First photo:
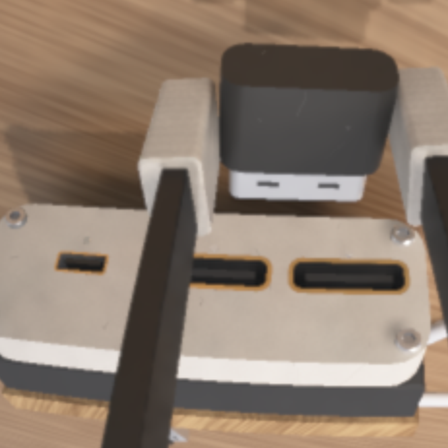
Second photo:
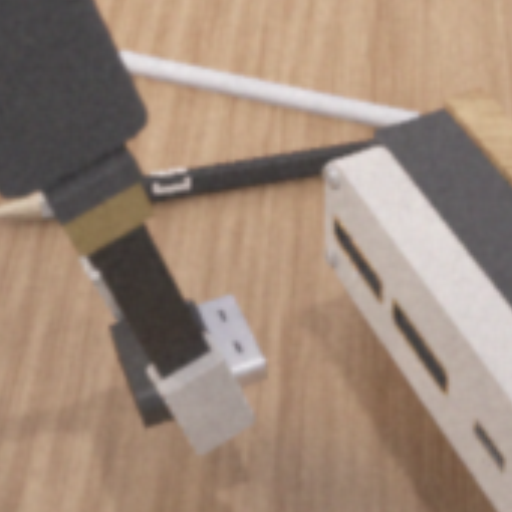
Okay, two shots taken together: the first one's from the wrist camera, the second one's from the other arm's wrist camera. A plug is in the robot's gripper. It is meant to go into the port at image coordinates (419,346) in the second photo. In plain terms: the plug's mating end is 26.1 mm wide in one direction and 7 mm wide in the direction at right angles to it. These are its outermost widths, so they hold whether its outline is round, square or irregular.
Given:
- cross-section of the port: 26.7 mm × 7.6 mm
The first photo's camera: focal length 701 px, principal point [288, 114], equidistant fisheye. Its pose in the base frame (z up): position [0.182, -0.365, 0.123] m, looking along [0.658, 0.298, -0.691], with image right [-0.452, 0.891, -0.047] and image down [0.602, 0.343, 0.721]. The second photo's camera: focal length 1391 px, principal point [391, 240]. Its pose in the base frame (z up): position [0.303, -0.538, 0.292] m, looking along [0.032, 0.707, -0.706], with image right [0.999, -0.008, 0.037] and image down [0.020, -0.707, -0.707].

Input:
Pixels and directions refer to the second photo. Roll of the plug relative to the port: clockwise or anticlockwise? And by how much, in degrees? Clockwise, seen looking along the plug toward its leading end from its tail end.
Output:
4 degrees anticlockwise
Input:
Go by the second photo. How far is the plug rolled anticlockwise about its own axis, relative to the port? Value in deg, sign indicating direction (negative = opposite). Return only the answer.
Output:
+4
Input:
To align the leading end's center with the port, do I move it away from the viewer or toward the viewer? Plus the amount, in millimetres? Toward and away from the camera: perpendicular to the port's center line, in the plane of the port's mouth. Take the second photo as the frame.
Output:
11.8 mm toward
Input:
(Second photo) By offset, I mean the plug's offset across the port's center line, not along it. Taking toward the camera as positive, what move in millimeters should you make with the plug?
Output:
11.8 mm
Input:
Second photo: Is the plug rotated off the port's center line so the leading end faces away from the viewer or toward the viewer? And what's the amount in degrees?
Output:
5 degrees toward
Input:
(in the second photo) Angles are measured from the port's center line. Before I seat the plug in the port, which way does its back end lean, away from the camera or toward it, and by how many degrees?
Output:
Away from the camera, by 5 degrees.
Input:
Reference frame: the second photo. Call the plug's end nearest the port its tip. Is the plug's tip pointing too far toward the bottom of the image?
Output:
Yes
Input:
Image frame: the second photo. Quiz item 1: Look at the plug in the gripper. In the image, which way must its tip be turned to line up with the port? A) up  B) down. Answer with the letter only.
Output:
A
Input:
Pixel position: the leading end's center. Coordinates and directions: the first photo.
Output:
[296, 186]
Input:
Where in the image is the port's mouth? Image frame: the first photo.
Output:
[211, 271]
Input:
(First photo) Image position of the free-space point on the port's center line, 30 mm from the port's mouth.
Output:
[197, 196]
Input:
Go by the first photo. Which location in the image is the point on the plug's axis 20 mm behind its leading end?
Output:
[305, 112]
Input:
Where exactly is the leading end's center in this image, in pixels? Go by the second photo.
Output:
[249, 335]
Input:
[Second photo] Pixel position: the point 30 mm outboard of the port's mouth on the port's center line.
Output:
[306, 389]
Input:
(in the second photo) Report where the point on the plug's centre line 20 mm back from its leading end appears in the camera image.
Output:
[169, 361]
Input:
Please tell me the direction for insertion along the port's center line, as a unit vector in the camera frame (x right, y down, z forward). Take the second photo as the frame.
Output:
[0.88, -0.31, 0.36]
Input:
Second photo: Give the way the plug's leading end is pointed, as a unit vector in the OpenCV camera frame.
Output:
[0.92, -0.29, 0.27]
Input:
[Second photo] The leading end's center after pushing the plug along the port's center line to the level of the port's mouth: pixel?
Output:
[380, 288]
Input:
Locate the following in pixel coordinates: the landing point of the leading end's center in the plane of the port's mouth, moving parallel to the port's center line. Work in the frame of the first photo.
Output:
[296, 278]
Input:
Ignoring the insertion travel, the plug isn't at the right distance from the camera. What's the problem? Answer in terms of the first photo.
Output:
It's too close to the camera.
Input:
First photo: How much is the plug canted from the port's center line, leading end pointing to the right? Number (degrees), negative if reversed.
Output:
-5
